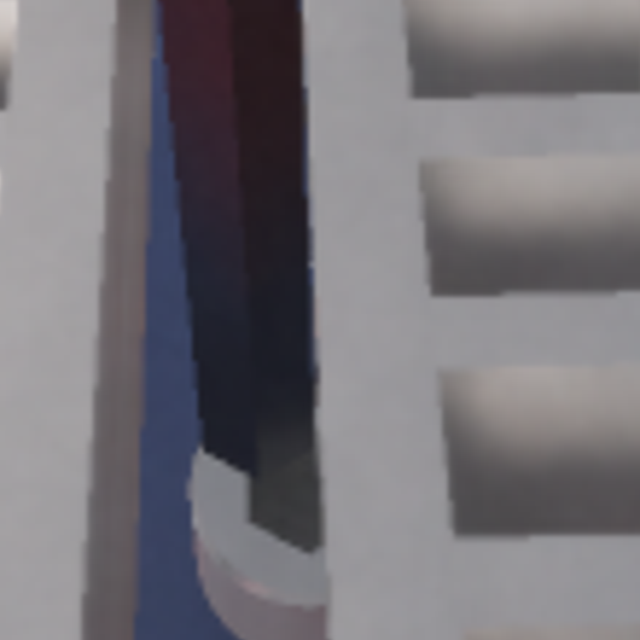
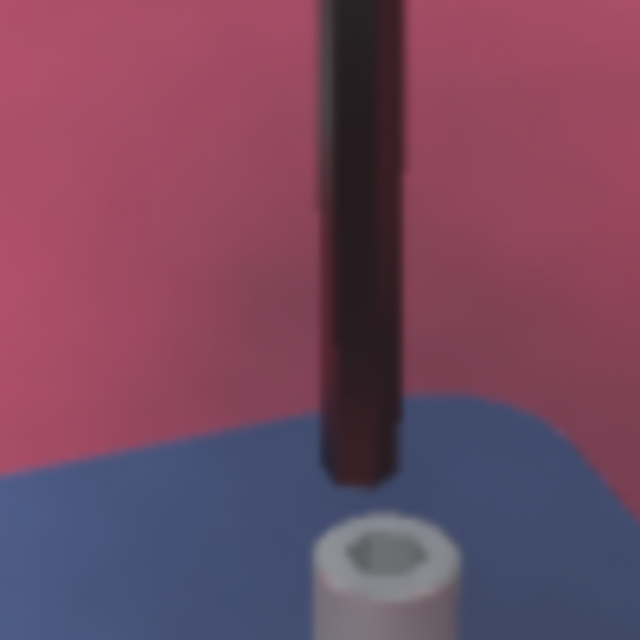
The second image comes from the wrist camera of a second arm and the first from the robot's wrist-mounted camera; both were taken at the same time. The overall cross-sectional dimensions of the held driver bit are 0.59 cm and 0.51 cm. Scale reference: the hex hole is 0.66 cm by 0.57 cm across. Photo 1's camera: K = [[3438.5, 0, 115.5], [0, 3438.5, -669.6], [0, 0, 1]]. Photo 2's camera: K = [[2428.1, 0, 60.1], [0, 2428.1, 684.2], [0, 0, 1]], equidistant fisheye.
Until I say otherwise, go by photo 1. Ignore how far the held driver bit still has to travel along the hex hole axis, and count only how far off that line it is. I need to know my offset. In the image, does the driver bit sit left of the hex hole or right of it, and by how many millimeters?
Left of it, 2.1 mm
